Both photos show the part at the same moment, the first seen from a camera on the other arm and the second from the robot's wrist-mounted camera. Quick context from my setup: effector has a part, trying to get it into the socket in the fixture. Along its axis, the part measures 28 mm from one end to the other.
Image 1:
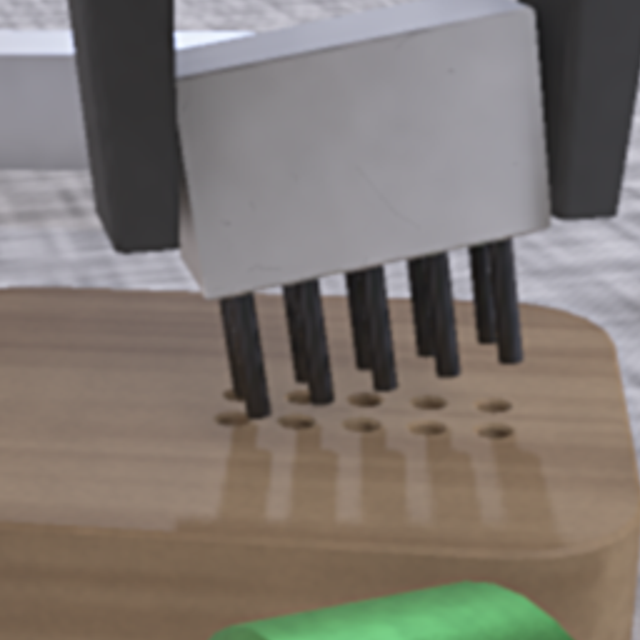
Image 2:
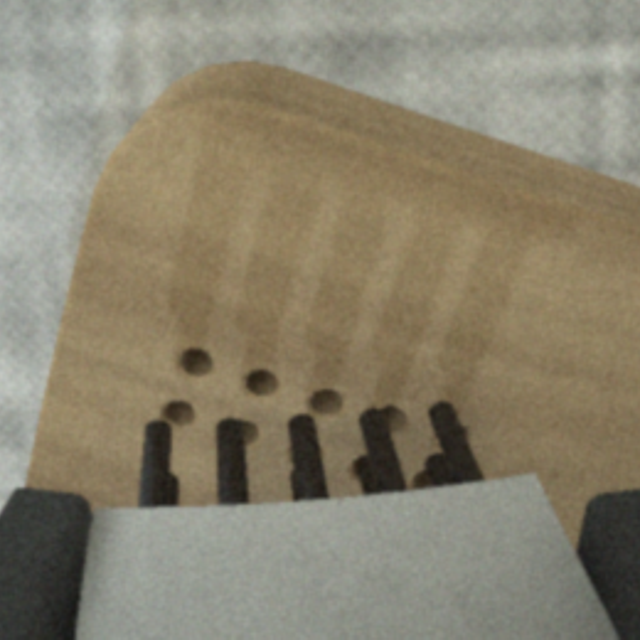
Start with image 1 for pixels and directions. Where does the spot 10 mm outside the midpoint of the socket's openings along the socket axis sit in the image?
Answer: (366, 293)
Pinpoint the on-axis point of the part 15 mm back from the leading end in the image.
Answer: (354, 194)
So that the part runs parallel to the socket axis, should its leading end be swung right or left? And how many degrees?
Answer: 7.9° left
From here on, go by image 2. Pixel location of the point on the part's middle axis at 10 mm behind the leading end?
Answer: (318, 547)
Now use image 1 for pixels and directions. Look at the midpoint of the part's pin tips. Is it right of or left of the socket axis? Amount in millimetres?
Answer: 1.0 mm right
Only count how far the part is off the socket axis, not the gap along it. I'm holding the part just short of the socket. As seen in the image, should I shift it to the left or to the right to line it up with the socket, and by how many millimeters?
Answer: To the left, 1.0 mm
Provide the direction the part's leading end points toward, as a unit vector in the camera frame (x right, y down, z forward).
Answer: [0.17, 0.91, 0.37]
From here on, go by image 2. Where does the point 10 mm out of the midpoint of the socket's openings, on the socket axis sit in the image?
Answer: (312, 517)
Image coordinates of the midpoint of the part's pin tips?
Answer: (302, 450)
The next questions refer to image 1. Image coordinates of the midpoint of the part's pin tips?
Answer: (376, 376)
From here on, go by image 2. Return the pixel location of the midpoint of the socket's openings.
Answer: (316, 429)
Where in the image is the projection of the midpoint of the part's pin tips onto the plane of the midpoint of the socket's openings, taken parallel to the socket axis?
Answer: (303, 425)
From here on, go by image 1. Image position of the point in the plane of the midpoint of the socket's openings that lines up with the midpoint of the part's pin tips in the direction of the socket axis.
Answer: (375, 412)
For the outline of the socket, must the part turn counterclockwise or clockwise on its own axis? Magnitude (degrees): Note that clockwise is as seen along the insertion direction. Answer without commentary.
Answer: 19.3° clockwise
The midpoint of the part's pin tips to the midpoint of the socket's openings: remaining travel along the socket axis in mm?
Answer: 3.1 mm
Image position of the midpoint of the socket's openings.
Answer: (363, 412)
